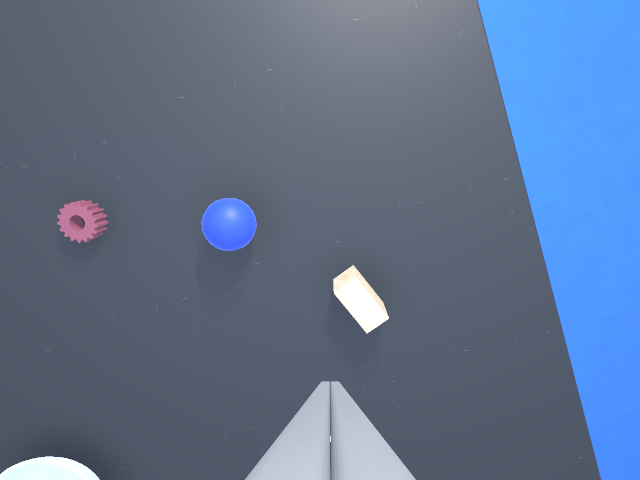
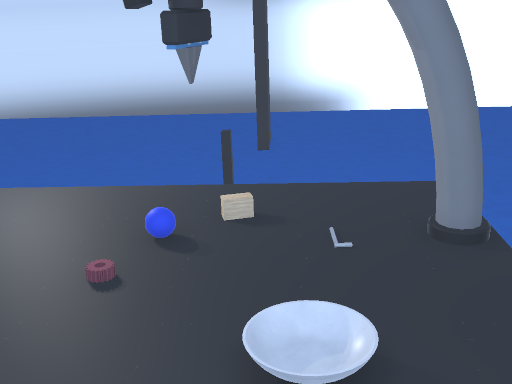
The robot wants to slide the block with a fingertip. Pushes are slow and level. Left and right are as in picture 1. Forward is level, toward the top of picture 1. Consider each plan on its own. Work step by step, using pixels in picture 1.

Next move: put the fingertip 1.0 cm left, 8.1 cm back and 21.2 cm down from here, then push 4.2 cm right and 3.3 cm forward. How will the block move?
Center of mass: [360, 298]
Path: [318, 320] to [361, 290]
Looking along the push, its line passes 0.5 cm left of the center of mass.
Pushing on the left turns it clockwise.
Answer: It slides, and turns clockwise by about 30° (seen from above).

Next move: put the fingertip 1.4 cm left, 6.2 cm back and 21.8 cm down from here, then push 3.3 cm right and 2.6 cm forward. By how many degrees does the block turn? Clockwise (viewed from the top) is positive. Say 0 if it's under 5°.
Center of mass: [360, 298]
Path: [314, 300] to [348, 276]
Looking along the push, its line passes 2.2 cm left of the center of mass.
Pushing on the left turns it clockwise.
Answer: 47

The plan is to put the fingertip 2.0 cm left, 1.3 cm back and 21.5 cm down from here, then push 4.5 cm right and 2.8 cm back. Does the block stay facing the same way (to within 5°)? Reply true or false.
Center of mass: [360, 298]
Path: [308, 254] to [354, 282]
Looking along the push, its line passes 0.9 cm left of the center of mass.
Pushing on the left turns it clockwise.
Answer: false

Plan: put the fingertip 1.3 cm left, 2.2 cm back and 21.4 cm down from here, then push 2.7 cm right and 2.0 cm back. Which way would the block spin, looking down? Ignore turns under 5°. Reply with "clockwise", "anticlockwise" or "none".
Center of mass: [360, 298]
Path: [315, 264] to [343, 284]
The line of the push goes through the center of mass.
That leaves almost no lever to turn it.
Answer: none
